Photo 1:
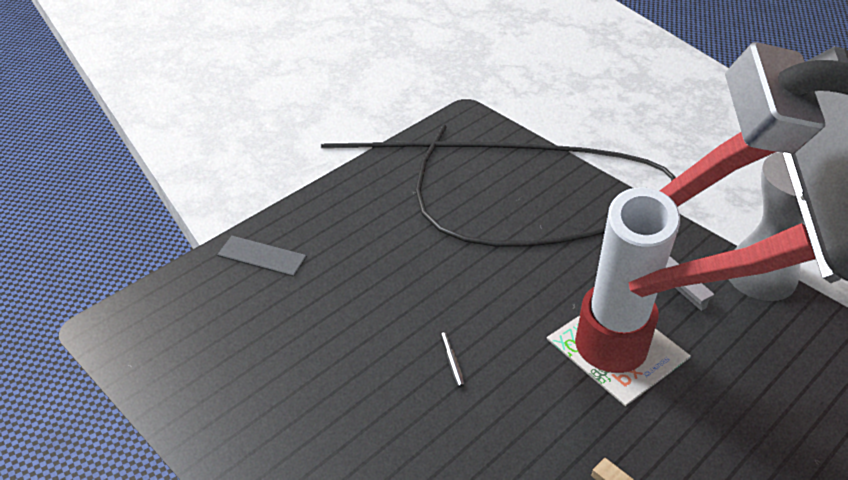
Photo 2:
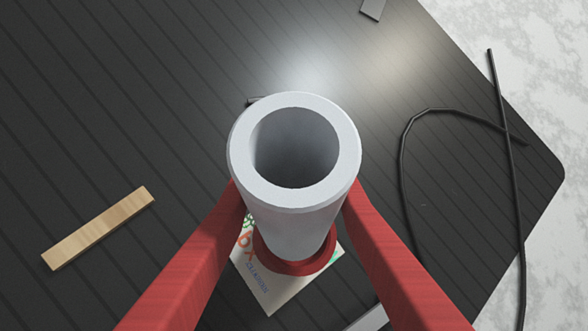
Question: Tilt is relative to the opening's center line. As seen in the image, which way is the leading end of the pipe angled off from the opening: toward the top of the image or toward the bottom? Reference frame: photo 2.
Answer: bottom

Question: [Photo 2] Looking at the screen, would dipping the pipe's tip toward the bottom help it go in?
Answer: No

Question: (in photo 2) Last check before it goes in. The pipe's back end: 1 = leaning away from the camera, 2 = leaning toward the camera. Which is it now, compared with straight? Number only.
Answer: 2

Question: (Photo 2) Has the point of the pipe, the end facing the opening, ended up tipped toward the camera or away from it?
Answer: Away from it

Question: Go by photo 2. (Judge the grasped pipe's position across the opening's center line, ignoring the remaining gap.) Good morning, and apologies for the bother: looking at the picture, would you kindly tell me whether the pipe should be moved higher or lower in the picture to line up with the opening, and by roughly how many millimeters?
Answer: Lower, by 5.1 mm

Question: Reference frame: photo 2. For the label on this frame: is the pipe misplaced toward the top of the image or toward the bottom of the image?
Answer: Top

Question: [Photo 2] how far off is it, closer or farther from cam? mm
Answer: closer, 6.6 mm
